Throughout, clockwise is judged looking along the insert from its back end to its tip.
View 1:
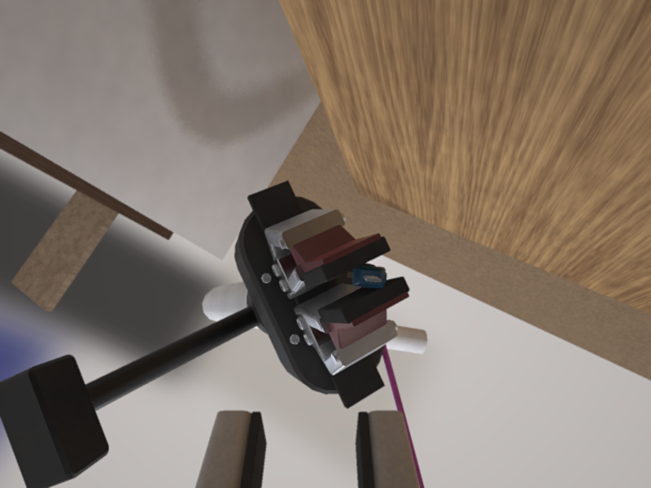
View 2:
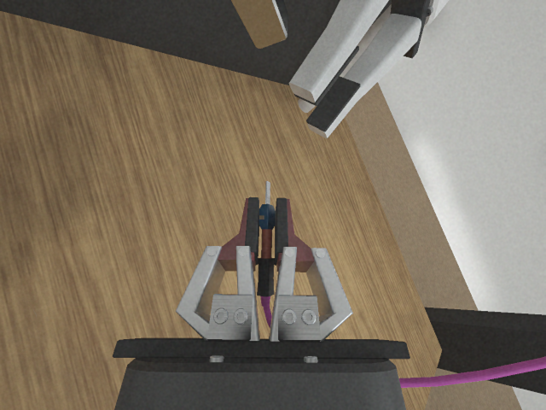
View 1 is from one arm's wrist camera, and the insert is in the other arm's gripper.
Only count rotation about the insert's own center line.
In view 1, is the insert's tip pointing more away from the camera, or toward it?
Toward
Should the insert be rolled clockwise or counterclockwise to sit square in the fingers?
Clockwise
